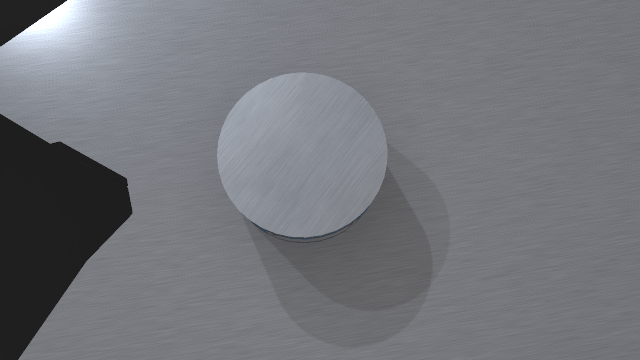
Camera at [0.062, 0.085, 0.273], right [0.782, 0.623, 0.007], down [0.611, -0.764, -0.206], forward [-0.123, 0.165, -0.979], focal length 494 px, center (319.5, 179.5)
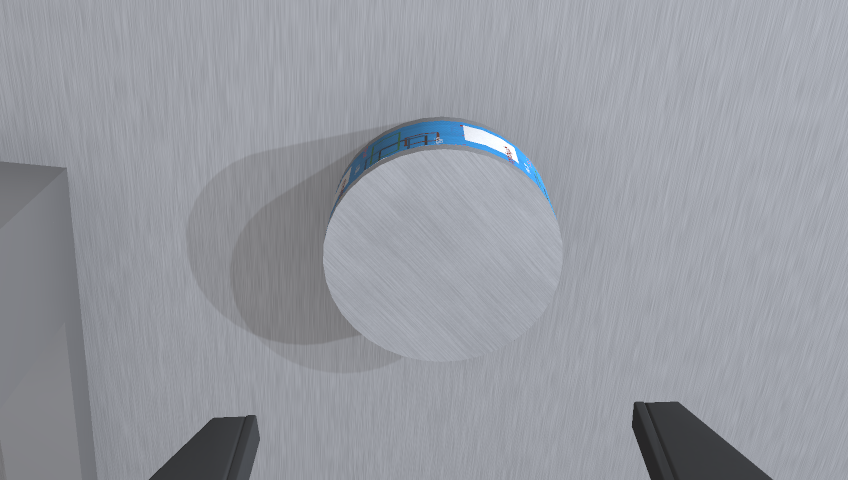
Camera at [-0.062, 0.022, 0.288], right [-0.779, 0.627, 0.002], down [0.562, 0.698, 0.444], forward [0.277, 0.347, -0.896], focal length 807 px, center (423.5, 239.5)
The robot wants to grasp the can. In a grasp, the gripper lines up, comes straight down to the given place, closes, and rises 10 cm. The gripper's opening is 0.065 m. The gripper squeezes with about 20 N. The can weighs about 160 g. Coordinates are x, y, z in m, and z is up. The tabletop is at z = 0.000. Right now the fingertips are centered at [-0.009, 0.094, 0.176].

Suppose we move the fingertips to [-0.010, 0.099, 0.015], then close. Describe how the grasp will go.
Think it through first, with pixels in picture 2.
Open fingertips: [352, 136] and [536, 128]
Their height above the table: 0.015 m
Way in: clear.
The fingers overlap it by 0.020 m from their tips.
They only catch its edge, so the first finger pushes it aside.
Answer: A finger catches its edge, and pushes it aside.

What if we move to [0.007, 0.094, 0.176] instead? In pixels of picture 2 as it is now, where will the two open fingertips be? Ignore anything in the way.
[196, 469] and [558, 457]
